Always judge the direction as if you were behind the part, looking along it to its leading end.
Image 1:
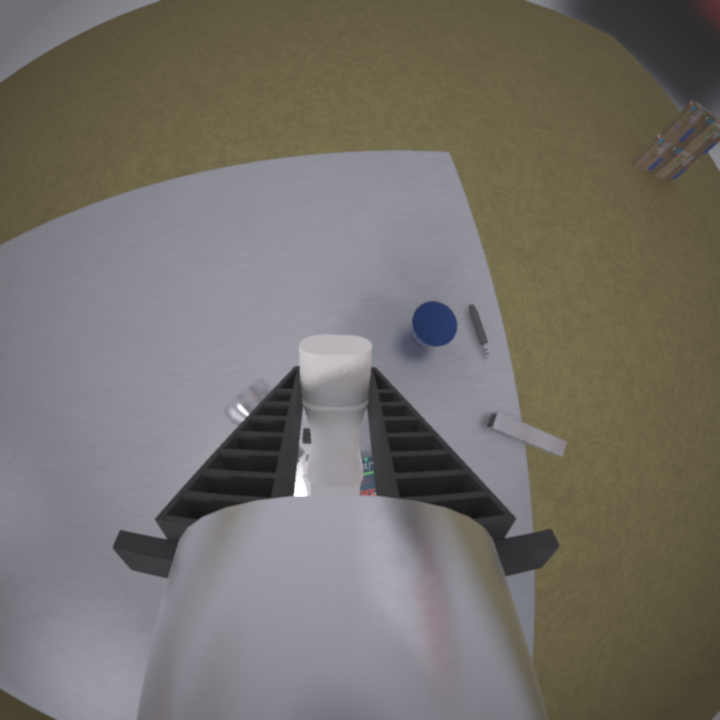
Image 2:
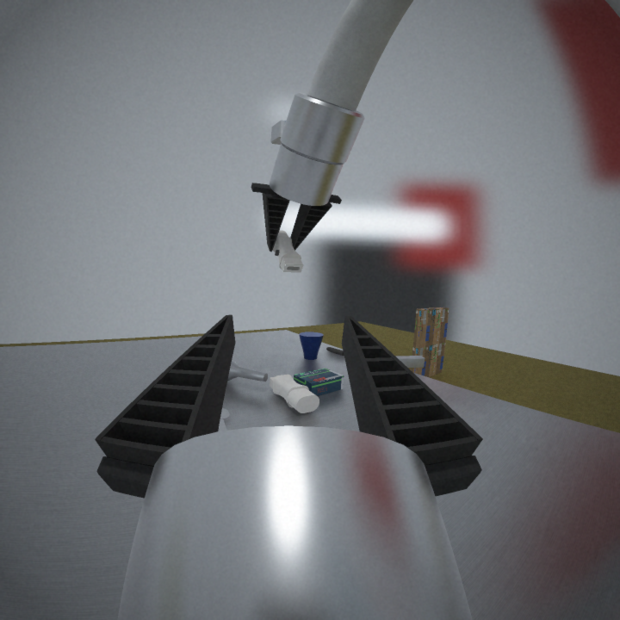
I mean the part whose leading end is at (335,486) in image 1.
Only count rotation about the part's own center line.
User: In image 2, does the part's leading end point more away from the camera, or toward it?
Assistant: Toward
